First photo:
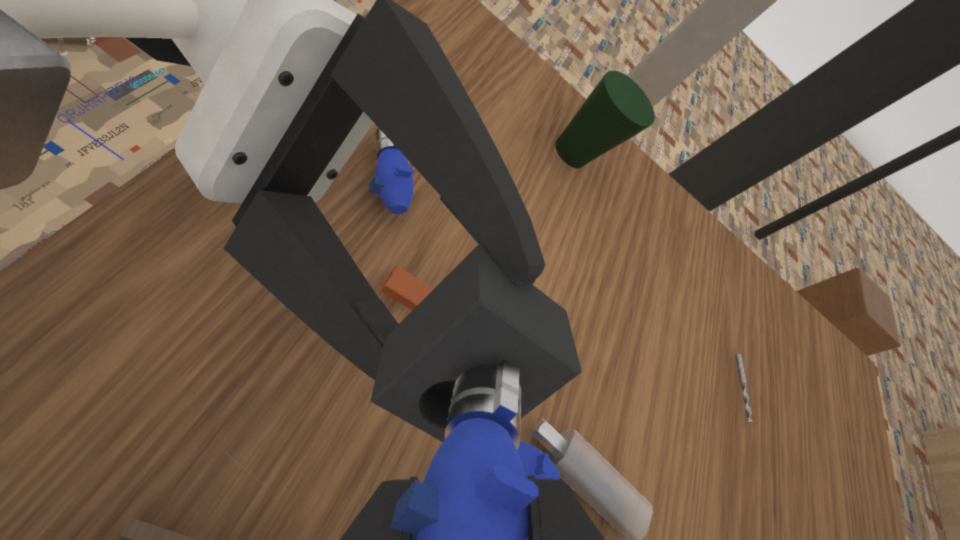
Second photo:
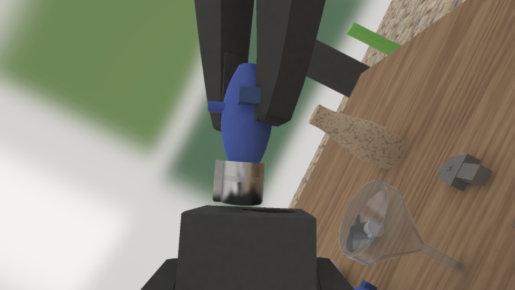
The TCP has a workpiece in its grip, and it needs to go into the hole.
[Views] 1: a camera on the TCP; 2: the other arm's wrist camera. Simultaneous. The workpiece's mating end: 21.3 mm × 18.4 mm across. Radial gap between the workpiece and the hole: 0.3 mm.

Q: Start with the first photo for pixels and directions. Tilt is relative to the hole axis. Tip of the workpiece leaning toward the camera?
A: No
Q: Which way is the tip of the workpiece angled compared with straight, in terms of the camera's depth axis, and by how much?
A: Away from the camera, 2°
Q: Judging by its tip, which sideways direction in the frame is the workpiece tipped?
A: Right
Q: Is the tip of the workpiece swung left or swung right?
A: It's swung right.
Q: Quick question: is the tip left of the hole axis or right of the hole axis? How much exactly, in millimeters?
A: Right, 9.6 mm
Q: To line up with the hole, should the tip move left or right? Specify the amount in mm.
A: Left, 9.6 mm
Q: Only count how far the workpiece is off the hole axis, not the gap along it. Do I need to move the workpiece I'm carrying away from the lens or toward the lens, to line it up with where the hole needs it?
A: I need to move it away from the lens.
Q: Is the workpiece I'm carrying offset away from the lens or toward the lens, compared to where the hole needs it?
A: It's offset toward the lens.
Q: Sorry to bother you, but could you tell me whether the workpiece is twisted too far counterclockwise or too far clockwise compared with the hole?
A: Counterclockwise
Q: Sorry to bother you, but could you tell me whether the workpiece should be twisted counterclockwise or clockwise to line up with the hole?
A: Clockwise
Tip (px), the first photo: (487, 389)
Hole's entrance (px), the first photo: (453, 406)
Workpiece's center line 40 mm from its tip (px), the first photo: (471, 526)
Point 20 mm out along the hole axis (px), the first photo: (450, 465)
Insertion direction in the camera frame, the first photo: [-0.01, -0.53, 0.85]
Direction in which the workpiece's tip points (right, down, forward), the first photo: [0.10, -0.49, 0.87]
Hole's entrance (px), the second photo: (272, 210)
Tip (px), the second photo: (241, 202)
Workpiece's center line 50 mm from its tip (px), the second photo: (249, 86)
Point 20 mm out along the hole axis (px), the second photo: (274, 163)
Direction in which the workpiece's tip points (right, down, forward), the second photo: [-0.07, 1.00, -0.05]
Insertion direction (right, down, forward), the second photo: [-0.04, 0.99, -0.16]
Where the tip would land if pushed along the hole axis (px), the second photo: (240, 209)
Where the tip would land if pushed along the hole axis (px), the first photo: (487, 381)
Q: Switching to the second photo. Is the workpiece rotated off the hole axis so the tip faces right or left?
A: Left
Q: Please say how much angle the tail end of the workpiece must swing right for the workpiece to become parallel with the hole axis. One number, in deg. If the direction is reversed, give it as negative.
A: -2
